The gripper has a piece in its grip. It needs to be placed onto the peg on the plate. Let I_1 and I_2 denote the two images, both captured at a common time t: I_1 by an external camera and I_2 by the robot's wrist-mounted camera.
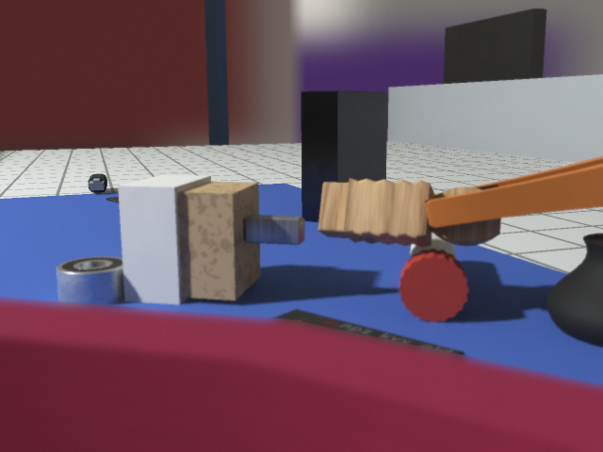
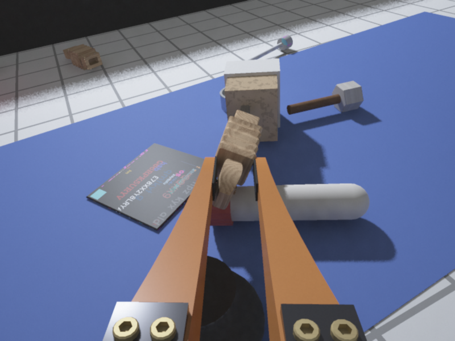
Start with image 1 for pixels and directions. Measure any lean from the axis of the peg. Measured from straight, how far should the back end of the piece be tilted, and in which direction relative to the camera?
6°, away from the camera
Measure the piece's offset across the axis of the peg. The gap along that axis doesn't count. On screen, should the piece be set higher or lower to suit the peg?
lower
